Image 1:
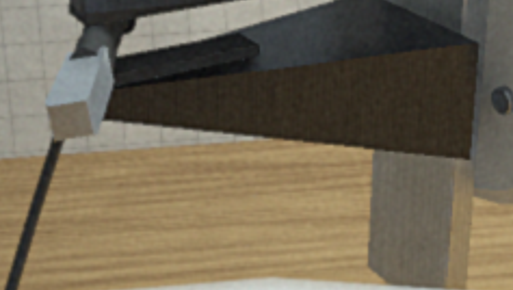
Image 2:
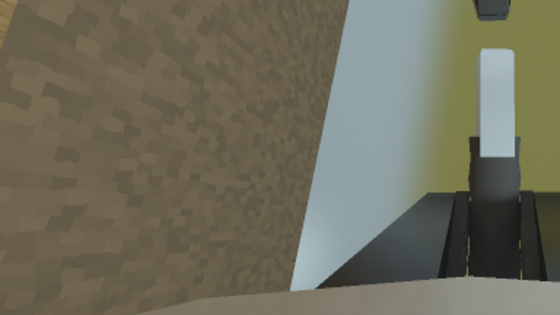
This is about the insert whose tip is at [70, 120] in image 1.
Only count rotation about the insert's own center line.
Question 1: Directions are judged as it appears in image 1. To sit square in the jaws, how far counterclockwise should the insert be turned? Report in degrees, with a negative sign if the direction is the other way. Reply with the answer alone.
-10
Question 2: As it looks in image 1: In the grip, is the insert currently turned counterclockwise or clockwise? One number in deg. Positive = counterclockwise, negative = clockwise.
10
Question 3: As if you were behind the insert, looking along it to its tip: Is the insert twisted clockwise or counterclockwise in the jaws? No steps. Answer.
Clockwise
